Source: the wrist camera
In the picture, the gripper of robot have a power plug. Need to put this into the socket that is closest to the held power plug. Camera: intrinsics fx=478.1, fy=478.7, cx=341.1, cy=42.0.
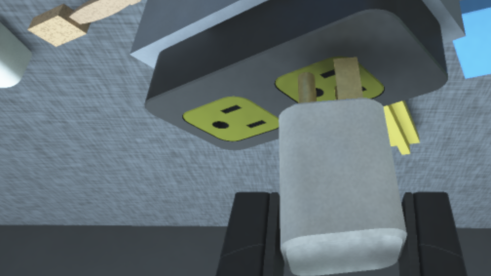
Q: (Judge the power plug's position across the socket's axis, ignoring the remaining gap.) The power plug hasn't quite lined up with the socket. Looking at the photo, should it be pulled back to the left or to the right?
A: It should be pulled back to the right.

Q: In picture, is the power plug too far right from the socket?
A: No

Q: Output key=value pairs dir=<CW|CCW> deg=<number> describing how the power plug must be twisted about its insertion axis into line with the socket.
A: dir=CCW deg=33.0

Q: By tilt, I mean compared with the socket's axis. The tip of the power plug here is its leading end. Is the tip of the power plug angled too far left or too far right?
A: Too far left

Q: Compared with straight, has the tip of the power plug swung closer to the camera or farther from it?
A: farther

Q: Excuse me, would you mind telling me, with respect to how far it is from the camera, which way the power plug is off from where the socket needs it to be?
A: Too near the camera

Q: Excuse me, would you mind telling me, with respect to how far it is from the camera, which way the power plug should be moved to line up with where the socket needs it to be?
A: Farther from the camera
